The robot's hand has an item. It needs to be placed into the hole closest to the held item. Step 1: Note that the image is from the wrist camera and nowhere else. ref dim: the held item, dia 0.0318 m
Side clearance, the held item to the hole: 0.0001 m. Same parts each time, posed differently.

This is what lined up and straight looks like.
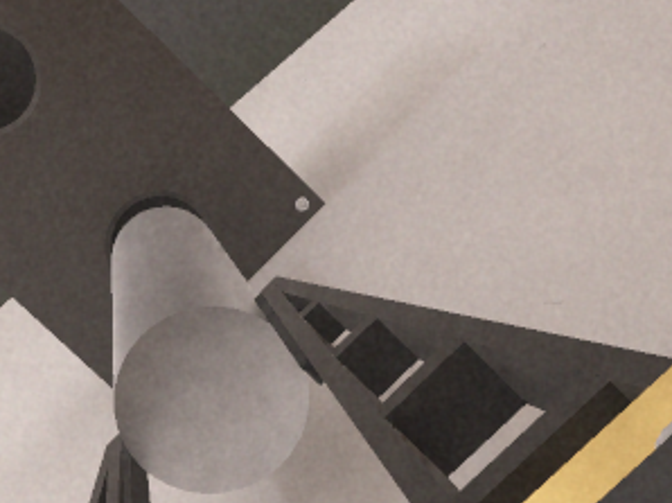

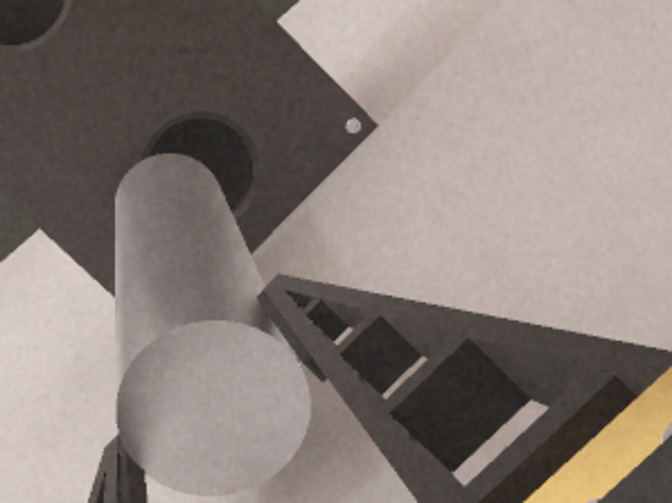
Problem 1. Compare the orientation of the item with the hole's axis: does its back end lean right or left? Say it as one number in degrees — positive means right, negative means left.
-2

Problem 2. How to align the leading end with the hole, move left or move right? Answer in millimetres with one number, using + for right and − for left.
10

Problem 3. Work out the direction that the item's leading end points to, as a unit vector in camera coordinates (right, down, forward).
[0.00, -0.30, 0.95]

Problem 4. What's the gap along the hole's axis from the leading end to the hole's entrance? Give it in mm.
Can't tell exactly when looking along the axis: roughly 2 to 31 mm. A look from the side would help.

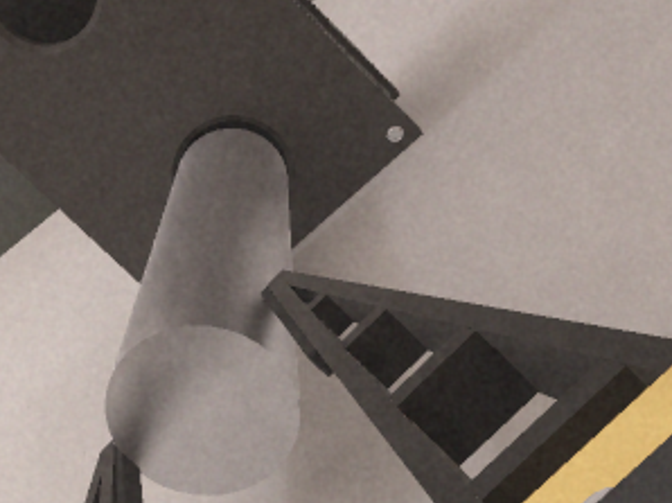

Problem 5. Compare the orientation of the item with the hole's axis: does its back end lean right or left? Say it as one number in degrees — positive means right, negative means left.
0

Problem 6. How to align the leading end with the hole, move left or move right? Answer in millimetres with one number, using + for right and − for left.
0

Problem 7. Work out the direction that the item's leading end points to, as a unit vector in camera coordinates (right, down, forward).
[0.16, -0.36, 0.92]

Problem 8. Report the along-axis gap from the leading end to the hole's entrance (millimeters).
7 mm

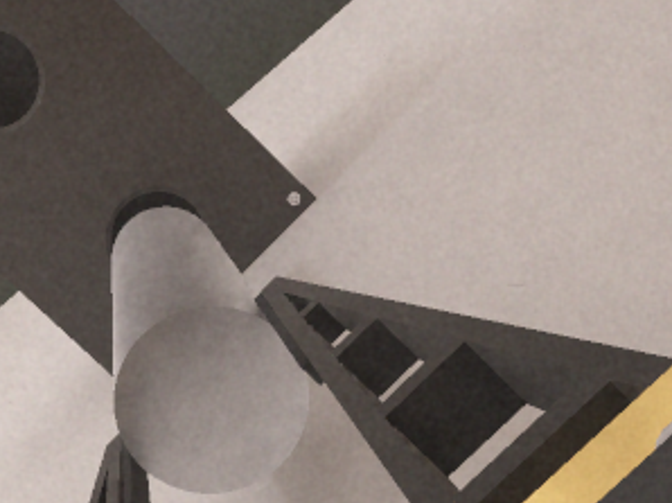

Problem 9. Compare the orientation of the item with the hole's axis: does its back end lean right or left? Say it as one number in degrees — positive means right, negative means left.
0

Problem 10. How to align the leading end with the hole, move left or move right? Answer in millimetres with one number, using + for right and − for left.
0

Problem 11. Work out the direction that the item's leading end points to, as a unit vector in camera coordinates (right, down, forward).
[0.00, -0.17, 0.99]

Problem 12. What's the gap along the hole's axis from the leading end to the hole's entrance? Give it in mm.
Can't tell exactly when looking along the axis: roughly 33 to 66 mm. A look from the side would help.

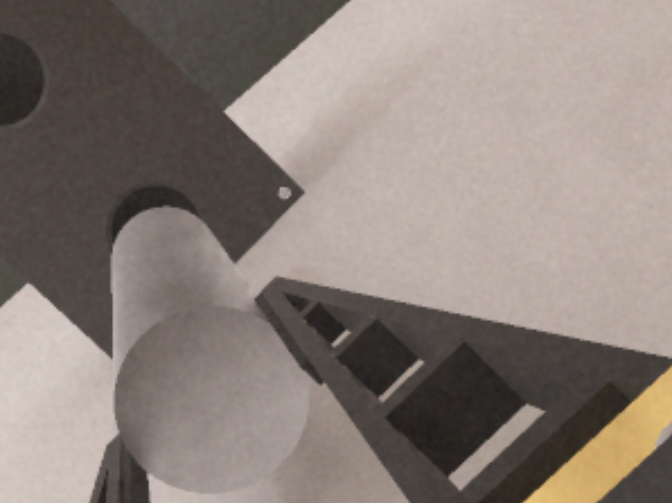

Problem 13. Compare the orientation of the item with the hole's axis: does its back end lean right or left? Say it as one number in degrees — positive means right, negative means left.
0

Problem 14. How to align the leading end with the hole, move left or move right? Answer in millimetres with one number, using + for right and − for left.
0

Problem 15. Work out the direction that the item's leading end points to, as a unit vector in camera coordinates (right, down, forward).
[0.00, -0.17, 0.99]

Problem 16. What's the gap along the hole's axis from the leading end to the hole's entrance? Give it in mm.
Can't tell exactly when looking along the axis: roughly 52 to 87 mm. A look from the side would help.

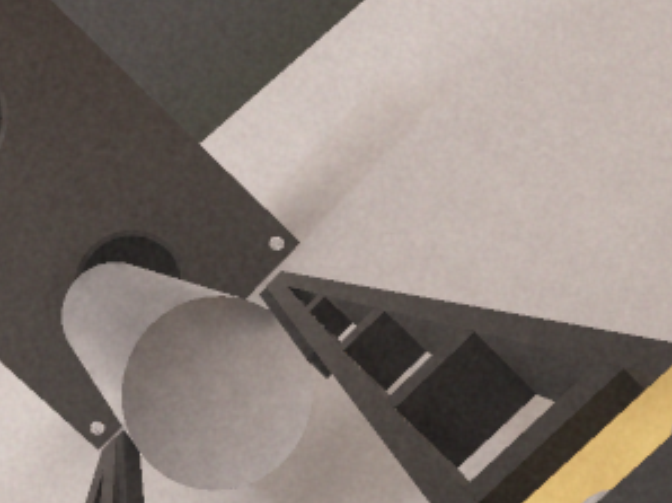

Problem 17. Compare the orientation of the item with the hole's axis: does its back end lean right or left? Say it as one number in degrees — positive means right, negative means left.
5

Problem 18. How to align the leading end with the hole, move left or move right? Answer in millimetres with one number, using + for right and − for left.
6

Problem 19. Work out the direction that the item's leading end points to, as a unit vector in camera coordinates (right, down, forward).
[-0.12, -0.03, 0.99]

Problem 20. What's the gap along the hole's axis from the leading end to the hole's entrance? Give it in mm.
Can't tell exactly when looking along the axis: roughly 9 to 40 mm. A look from the side would help.

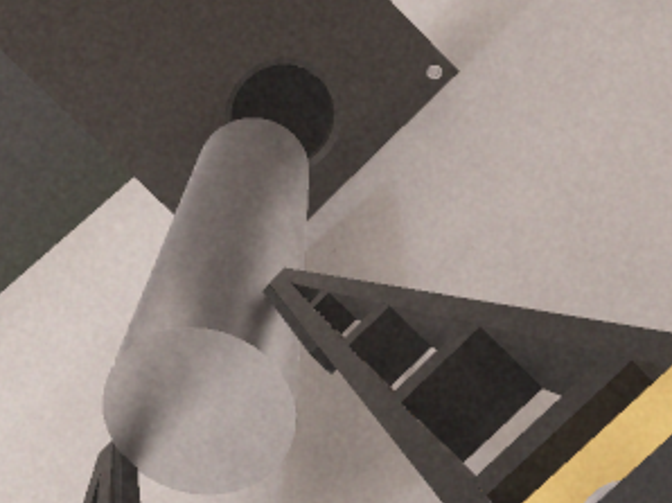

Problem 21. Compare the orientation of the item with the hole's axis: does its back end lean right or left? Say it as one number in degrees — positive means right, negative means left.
-10

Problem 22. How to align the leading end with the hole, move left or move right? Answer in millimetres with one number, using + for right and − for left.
12

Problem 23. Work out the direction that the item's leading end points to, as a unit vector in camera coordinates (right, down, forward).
[0.21, -0.38, 0.90]

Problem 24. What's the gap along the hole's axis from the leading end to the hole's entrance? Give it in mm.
Can't tell exactly when looking along the axis: roughly 20 to 52 mm. A look from the side would help.

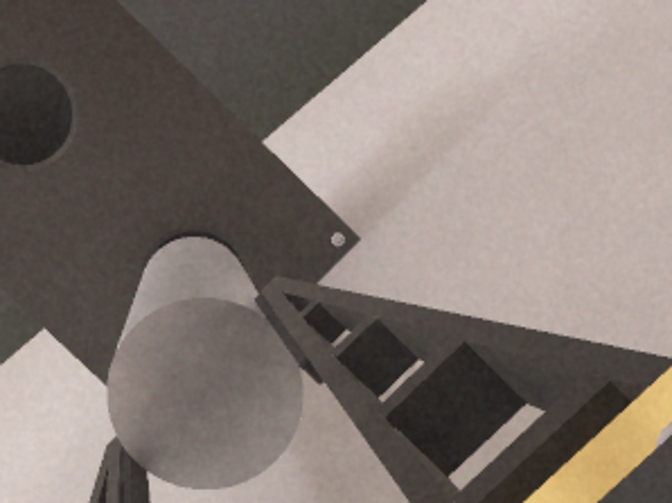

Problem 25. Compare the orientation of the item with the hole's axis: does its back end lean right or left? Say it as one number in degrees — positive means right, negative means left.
-3

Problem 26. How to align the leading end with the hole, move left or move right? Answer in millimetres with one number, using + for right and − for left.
2

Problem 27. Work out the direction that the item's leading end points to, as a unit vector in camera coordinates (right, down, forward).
[0.08, -0.09, 0.99]

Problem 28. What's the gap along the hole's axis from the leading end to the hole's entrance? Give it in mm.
Can't tell exactly when looking along the axis: roughly 19 to 51 mm. A look from the side would help.
